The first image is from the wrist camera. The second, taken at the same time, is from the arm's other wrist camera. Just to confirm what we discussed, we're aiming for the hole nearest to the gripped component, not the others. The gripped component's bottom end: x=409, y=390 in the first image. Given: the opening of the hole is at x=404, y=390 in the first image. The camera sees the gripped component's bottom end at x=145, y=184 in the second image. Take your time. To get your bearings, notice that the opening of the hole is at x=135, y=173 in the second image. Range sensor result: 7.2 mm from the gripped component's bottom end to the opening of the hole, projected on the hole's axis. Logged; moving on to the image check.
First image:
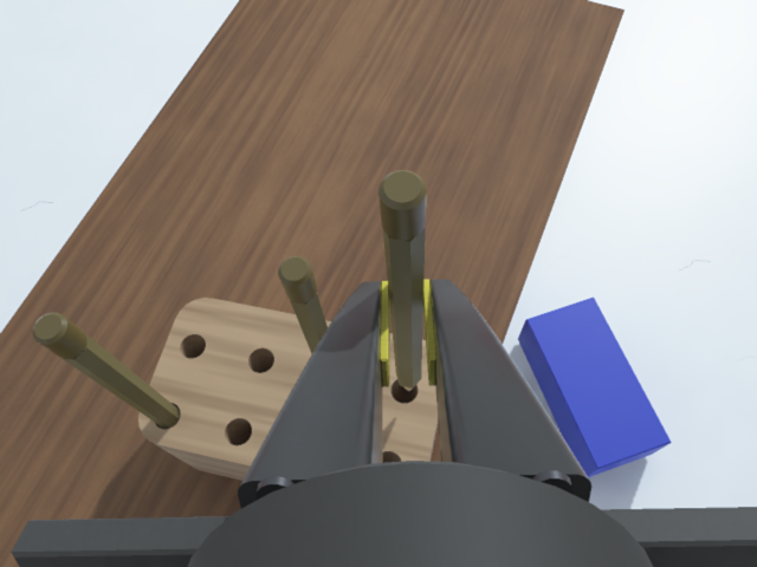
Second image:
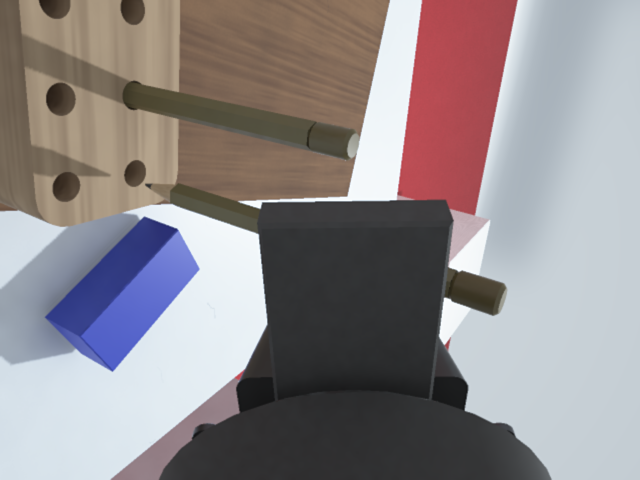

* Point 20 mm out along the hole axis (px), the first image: x=403, y=373
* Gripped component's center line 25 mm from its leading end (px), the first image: x=408, y=367
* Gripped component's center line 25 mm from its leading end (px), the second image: x=197, y=201
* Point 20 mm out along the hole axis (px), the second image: x=175, y=186
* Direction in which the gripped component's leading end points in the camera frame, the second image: [-0.84, -0.27, 0.47]
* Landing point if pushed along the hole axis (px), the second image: x=131, y=179
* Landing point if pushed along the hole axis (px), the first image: x=409, y=395
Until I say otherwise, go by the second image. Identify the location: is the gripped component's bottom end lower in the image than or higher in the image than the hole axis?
Lower
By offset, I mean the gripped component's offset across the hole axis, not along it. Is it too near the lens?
Yes
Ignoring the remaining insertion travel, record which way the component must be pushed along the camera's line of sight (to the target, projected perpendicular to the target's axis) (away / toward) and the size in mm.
Away, 0.7 mm
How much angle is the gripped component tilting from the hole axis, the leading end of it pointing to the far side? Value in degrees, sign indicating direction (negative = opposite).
0
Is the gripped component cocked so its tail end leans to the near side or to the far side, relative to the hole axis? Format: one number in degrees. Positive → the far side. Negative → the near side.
0
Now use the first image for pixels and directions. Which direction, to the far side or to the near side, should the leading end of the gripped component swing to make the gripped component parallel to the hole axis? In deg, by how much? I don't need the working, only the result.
0°
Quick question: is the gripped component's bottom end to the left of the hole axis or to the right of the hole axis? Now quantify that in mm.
1.7 mm right
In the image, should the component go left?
Yes
